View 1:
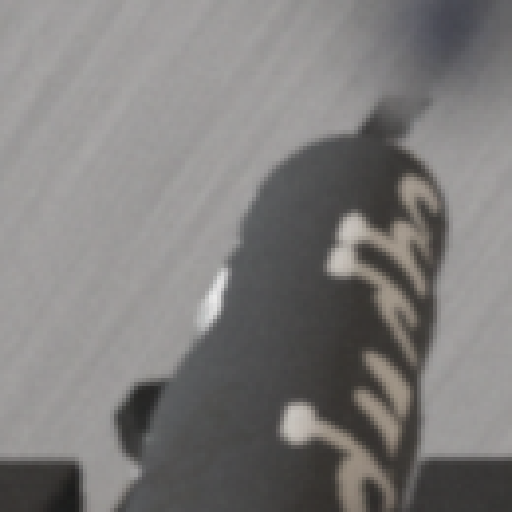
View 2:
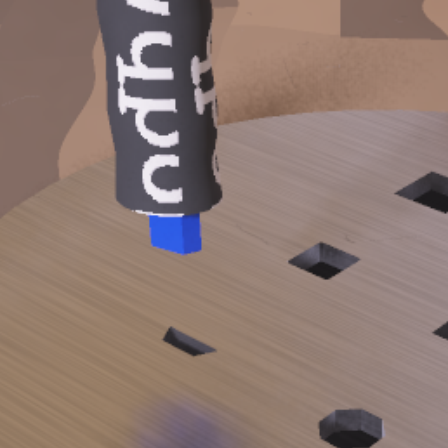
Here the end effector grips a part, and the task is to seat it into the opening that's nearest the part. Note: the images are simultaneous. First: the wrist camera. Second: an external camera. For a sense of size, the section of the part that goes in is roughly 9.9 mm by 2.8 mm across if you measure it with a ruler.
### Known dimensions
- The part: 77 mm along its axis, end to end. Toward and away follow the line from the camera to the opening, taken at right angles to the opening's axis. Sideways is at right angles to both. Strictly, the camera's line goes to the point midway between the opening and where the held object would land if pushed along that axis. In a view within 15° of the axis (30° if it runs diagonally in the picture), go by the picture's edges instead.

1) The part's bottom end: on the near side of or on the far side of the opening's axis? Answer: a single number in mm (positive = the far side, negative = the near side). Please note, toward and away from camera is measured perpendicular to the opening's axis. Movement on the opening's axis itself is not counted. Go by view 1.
-2
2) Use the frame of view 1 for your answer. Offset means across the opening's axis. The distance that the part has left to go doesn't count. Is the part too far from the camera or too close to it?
Too close to the camera, by 2 mm.
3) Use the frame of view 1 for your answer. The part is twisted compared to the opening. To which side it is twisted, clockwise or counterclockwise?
Counterclockwise
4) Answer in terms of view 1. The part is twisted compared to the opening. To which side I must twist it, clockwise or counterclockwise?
Clockwise
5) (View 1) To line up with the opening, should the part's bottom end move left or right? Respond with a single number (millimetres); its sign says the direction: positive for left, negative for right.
1
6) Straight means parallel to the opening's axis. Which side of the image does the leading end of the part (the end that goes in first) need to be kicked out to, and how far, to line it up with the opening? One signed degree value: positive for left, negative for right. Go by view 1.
-4°
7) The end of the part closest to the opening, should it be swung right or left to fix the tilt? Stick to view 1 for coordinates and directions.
It should be swung right.
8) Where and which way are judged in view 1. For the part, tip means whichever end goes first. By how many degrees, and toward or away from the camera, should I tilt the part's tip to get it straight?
3 degrees, toward the camera.
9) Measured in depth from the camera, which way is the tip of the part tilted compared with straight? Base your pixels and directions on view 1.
Away from the camera
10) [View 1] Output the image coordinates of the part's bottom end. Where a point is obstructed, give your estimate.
(355, 198)
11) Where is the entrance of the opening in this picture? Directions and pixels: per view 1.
(381, 134)
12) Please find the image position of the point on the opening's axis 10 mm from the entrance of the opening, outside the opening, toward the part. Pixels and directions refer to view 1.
(360, 174)
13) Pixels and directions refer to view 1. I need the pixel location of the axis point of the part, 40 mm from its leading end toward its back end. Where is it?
(283, 448)
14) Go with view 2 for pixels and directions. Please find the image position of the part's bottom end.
(173, 247)
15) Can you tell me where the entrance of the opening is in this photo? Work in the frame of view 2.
(185, 343)
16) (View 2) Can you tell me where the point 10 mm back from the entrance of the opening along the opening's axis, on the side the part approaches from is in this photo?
(182, 294)
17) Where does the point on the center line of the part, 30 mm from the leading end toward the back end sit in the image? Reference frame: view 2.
(159, 70)
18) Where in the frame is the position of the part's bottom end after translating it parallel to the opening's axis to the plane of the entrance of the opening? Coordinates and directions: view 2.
(180, 338)
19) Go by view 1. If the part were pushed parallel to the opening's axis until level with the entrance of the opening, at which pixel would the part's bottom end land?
(393, 122)
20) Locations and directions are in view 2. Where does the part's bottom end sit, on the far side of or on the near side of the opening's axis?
Far side
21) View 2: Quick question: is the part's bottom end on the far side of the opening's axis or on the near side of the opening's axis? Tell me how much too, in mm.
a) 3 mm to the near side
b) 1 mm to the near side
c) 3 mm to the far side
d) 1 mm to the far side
d
